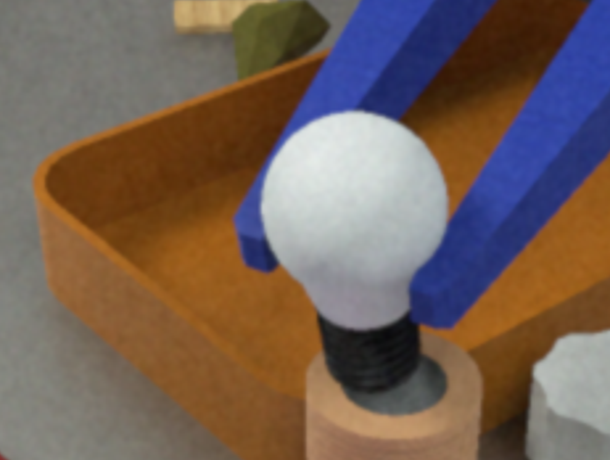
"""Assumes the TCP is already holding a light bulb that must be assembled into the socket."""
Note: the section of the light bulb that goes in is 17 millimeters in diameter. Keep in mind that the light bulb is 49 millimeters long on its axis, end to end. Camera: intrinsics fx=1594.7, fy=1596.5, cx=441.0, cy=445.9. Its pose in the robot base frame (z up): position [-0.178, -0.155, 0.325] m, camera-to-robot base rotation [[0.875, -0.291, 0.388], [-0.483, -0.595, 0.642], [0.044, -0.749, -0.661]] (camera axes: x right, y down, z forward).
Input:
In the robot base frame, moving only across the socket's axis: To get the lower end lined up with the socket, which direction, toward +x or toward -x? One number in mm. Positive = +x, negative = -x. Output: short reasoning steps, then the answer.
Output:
Move to the right ≈ 3.6 mm, along [0.88, -0.47, 0.00]
Move further from the camera ≈ -3.9 mm, along [0.47, 0.88, 0.00]
x: 3.6 × 0.88 + -3.9 × 0.47 = 1.3 mm
Answer: 1.3
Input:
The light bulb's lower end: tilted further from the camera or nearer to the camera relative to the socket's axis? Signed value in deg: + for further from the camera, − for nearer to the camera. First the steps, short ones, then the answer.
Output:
If it were straight, the light bulb would be seen about 52° from end-on
It's seen about 40° from end-on
Its rear end leans 52 - 40 = 12° nearer to the camera, so its lower end points further from the camera
Answer: 12
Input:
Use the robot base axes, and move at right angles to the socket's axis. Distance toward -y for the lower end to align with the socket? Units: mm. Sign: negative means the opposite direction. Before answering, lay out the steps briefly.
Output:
Move to the right ≈ 3.6 mm, along [0.88, -0.47, 0.00]
Move further from the camera ≈ -3.9 mm, along [0.47, 0.88, 0.00]
y: 3.6 × -0.47 + -3.9 × 0.88 = -5.1 mm
Answer: 5.1
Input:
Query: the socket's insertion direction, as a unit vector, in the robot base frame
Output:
[0.00, 0.00, -1.00]
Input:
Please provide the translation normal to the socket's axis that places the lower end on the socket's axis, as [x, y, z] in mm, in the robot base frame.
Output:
[1.3, -5.1, 0.0]
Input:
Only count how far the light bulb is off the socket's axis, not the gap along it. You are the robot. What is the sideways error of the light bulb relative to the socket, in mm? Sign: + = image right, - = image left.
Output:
-3.6 mm
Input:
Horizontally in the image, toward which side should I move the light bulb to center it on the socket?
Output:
The right.
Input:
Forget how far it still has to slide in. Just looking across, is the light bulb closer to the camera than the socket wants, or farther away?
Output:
farther away
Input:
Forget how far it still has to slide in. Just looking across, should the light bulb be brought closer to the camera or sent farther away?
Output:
closer
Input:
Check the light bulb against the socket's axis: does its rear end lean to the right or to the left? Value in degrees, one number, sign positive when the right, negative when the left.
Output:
-5
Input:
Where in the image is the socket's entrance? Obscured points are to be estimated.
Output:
(394, 381)
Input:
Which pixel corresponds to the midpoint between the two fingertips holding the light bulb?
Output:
(336, 280)
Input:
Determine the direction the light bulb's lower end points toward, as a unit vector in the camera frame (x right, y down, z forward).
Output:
[0.05, 0.60, 0.80]
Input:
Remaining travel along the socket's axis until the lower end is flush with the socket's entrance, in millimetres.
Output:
1.8 mm
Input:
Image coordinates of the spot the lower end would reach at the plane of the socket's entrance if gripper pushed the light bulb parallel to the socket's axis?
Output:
(373, 365)
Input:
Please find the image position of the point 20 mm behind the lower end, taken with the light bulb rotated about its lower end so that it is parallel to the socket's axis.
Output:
(375, 259)
